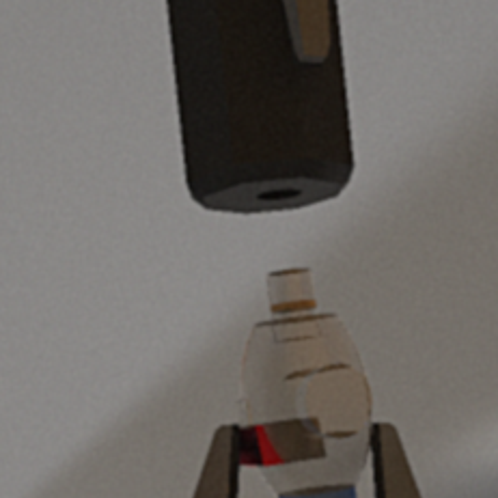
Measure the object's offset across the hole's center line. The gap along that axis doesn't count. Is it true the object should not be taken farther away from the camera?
No
